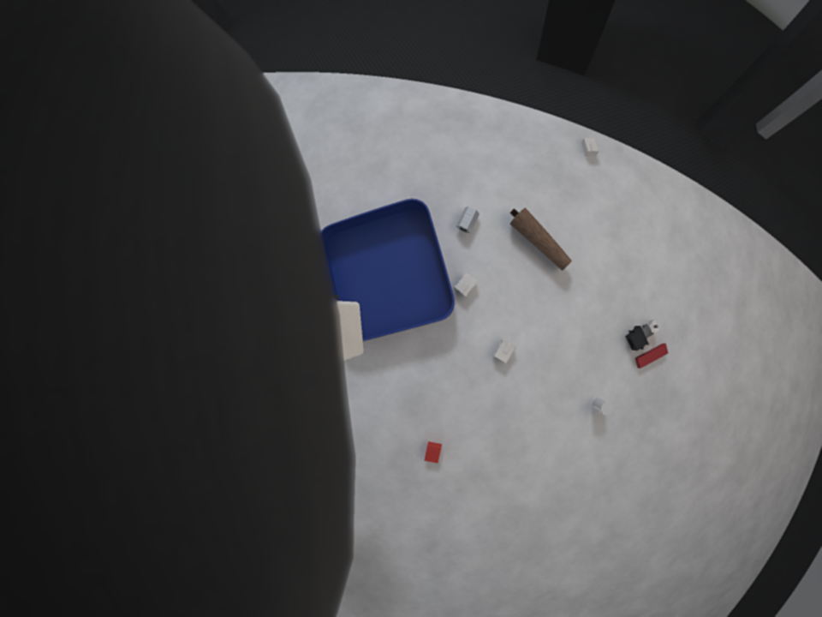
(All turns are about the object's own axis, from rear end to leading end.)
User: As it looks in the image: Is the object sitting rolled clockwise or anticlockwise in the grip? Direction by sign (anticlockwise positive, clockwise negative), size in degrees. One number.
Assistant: 5

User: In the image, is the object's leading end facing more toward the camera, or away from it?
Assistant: Away

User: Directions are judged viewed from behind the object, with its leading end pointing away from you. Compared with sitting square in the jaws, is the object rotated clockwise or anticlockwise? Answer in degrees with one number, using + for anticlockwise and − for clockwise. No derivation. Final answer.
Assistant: 5

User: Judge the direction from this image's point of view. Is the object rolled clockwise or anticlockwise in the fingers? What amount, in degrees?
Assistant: Anticlockwise, 5°

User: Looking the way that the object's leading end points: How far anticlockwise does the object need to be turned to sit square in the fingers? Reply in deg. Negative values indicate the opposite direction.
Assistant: -5
